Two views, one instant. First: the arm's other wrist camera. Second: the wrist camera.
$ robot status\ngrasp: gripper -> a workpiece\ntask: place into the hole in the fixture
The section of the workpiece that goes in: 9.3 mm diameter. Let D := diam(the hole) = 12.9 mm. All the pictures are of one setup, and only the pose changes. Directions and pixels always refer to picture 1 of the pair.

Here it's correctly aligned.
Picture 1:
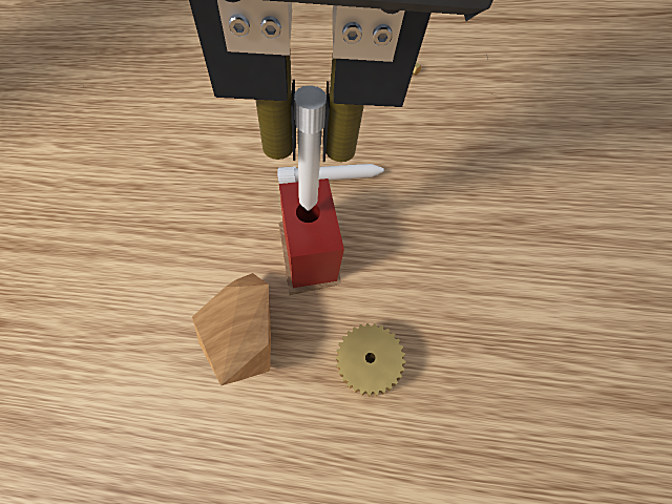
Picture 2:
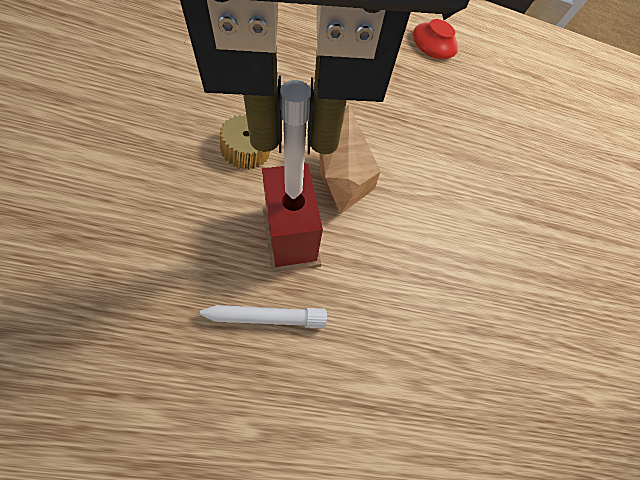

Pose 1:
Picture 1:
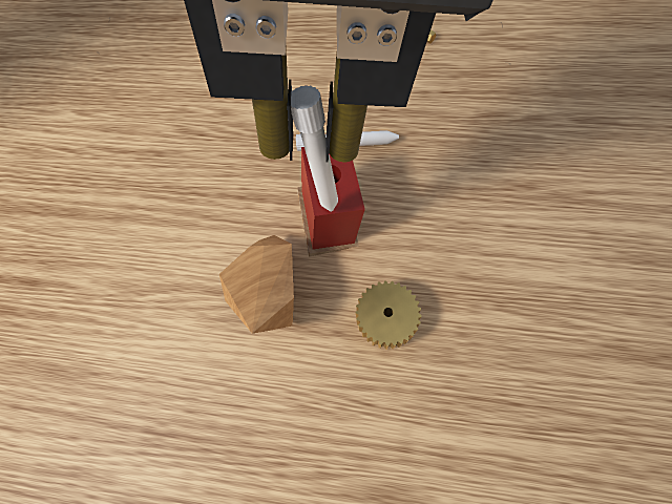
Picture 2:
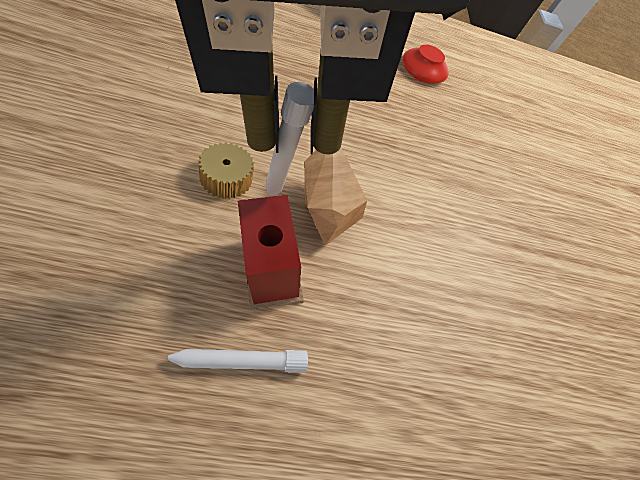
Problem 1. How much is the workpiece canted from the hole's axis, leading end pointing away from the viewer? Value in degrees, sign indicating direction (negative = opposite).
-3
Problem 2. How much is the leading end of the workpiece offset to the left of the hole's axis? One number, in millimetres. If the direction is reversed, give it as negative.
-3
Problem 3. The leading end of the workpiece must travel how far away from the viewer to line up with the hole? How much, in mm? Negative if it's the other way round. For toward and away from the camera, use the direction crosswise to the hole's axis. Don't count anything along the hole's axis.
24
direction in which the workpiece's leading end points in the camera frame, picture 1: [0.12, 0.44, 0.89]
